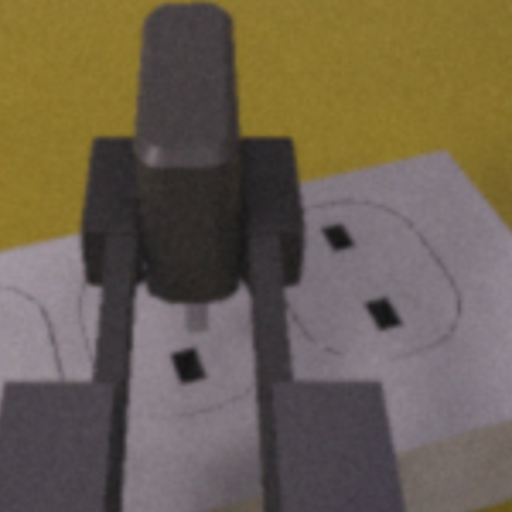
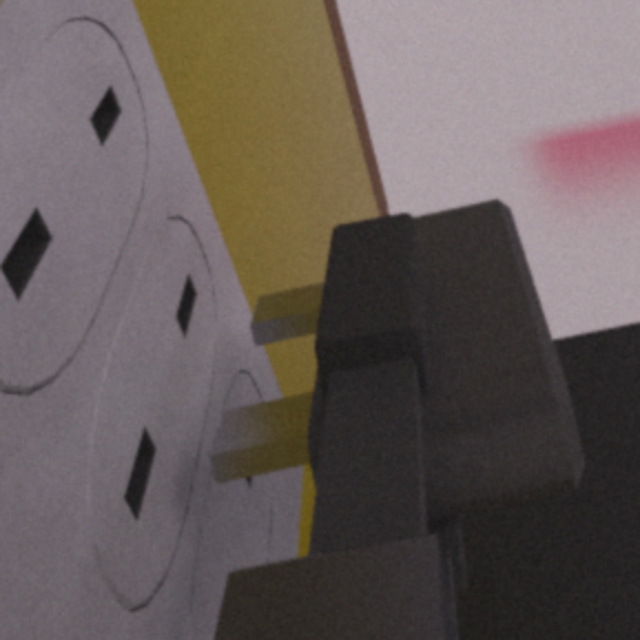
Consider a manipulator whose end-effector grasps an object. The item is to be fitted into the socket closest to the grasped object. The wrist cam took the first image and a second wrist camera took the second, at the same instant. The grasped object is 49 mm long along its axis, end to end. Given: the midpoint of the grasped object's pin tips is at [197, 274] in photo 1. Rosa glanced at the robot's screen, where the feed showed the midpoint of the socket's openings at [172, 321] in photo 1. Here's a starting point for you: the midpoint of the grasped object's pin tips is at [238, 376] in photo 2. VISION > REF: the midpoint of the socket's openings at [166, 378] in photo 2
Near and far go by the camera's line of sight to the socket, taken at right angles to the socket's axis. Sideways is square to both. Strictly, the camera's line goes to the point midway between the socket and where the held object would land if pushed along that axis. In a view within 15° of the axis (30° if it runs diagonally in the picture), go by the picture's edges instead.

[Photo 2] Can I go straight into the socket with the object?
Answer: No. Turn the object 16.9 degrees counterclockwise, as seen from its back end. Move the object 1.5 mm up in the image and 6.4 mm toward the camera. Then slide it straight in.

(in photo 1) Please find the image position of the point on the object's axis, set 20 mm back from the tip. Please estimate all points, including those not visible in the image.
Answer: [193, 200]

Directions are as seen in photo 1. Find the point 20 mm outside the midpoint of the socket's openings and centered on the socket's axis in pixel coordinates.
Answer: [168, 251]

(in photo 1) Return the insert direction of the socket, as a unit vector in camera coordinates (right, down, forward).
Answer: [0.02, 0.76, 0.65]

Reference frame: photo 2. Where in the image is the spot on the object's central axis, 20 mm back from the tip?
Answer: [360, 349]

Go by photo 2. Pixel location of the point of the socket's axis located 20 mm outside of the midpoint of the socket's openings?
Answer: [294, 352]

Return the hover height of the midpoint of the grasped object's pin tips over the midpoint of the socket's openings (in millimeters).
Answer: 9.0

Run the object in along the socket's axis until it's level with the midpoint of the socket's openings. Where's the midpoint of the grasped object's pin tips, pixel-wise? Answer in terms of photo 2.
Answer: [183, 387]

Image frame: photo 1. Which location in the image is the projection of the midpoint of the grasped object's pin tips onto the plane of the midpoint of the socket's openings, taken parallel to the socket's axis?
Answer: [198, 305]

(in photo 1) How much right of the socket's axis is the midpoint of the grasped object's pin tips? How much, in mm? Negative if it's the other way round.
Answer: 5.4
